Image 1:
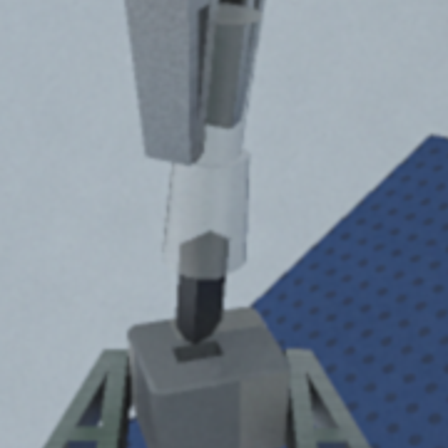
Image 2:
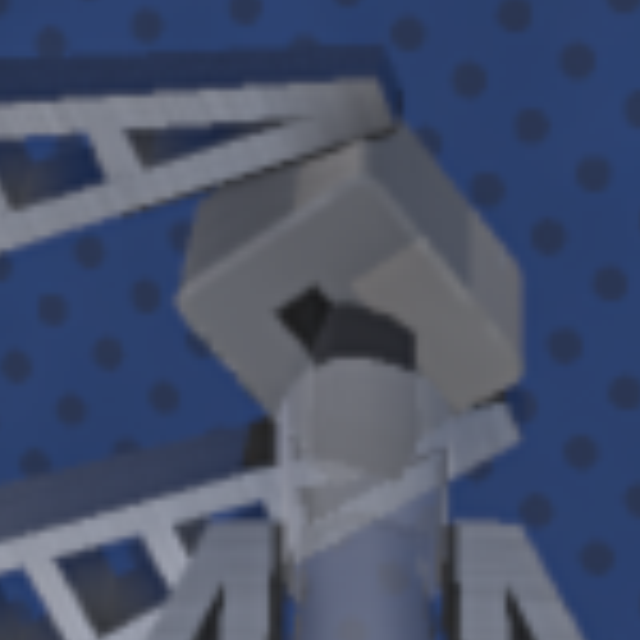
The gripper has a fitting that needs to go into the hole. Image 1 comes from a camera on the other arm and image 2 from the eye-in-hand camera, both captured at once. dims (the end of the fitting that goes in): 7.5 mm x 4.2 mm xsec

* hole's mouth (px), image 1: [197, 351]
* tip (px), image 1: [197, 337]
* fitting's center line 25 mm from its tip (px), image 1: [207, 204]
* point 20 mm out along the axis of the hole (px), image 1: [195, 246]
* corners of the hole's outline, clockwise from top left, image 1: [171, 348], [216, 340], [224, 355], [178, 363]
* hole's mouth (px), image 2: [322, 331]
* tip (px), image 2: [364, 320]
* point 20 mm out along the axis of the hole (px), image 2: [308, 458]
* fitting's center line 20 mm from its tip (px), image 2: [364, 461]
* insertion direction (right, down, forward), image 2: [0.06, -0.56, 0.83]
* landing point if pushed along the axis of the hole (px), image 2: [364, 318]
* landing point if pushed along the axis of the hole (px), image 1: [198, 338]

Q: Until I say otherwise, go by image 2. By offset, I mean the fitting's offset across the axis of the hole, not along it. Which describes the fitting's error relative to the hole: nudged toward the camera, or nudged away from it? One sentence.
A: It's nudged toward the camera.

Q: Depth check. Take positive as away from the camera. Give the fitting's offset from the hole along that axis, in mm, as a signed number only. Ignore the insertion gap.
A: -2

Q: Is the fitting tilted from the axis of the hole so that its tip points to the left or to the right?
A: left

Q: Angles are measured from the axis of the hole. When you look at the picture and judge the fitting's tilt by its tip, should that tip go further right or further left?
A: The tip should go further right.

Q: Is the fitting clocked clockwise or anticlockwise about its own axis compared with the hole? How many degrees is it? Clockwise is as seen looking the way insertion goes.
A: anticlockwise, 32°

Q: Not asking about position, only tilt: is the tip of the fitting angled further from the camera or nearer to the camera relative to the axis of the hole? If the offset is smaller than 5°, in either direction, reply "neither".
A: neither

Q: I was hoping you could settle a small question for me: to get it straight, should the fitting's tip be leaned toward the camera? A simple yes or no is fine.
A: No

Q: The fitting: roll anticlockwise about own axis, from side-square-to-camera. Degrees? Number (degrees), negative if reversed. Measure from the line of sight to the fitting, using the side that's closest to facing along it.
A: -21

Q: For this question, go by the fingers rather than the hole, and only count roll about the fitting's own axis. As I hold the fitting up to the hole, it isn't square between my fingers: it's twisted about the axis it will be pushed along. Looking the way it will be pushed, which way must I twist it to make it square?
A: Counterclockwise

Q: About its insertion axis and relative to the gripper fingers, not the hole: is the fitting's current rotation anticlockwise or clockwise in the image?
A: clockwise

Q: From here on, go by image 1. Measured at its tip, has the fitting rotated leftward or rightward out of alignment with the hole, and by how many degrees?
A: Leftward, 4°
